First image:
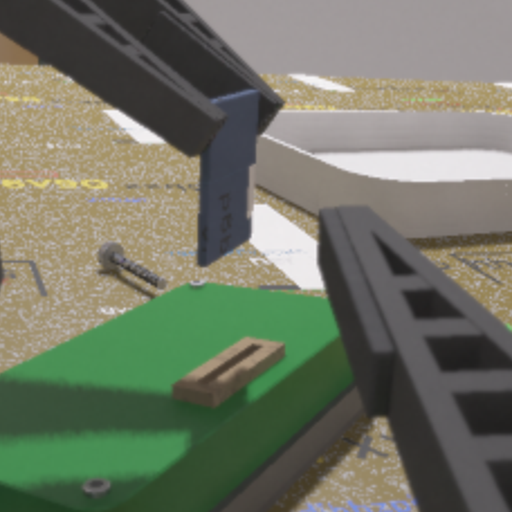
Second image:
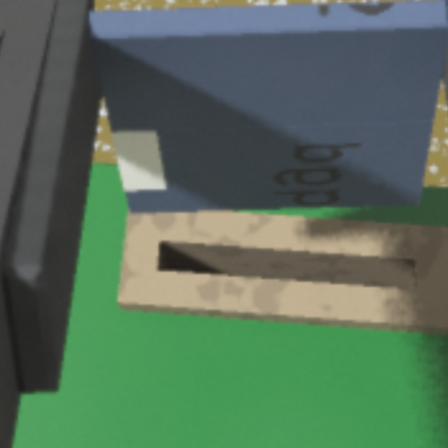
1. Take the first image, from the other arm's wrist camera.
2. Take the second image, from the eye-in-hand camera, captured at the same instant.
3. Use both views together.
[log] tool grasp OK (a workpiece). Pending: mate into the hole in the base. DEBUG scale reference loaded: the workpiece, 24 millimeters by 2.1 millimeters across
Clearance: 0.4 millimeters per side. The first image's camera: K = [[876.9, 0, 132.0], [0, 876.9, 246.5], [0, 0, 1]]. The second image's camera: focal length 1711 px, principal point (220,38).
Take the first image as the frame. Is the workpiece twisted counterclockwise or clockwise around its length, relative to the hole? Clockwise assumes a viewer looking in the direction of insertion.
counterclockwise
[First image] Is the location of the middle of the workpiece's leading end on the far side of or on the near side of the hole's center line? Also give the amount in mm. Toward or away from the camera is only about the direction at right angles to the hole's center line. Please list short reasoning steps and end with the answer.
The first image: leading end at (225,251), hole at (231,363)
The second image: leading end at (273,198), hole at (286,264)
Let g be the gap along the axis, d the offset away from the first image's camera, and s the offset to the right in the first image
s ≈ -0.3 mm
In the first image it looks 22.8 mm out along the axis: 0.93 g + 0.36 d = 22.8
In the second image it looks -0.7 mm across the axis (right is positive): -0.92 d - 0.39 s = -0.7
Solving: g = 24.2 mm, d = 0.9 mm
Final answer: far side, 0.9 mm
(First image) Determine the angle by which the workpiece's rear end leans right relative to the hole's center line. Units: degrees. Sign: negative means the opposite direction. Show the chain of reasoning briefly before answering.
Leading end at (225,251)
30 mm back along its center line: (231,106)
If it were straight, that would be at (220,105)
The difference has a component of 11.4 px right
At about 5.09 px/mm, that's 11.4 / 5.09 = 2.2 mm
Its rear end leans asin(2.2 / 30) = 4° that way, so its leading end points left
Final answer: 4
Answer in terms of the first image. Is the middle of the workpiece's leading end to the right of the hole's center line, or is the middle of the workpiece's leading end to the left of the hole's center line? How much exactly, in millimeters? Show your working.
Leading end at (225,251), hole at (231,363)
Gap along the axis ≈ 24.1 mm
Pushed straight in, it lands at (229,361)
Its miss has a component of 1.6 px left
Scale that way ≈ 4.73 px/mm
Offset = 1.6 / 4.73 = 0.3 mm
Final answer: left, 0.3 mm
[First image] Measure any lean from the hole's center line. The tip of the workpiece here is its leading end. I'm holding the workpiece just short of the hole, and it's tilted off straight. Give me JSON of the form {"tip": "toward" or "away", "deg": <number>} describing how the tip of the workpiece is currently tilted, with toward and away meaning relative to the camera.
{"tip": "away", "deg": 3}
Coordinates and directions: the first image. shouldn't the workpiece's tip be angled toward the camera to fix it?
yes
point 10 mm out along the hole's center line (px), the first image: (229,318)
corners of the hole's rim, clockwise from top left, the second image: (159,240), (416,259), (415,289), (156,270)
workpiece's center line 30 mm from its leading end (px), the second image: (269,31)
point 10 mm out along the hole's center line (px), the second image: (284,236)
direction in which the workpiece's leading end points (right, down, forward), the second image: [0.04, 0.46, 0.89]
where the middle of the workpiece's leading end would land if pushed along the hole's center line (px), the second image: (278,272)
